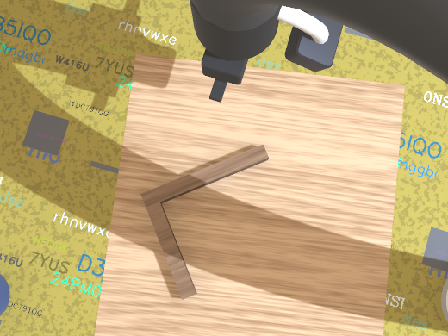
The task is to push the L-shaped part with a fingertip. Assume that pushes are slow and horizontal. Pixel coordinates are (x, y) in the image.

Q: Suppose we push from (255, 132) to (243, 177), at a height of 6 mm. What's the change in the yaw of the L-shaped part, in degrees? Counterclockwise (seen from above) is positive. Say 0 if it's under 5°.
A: -20
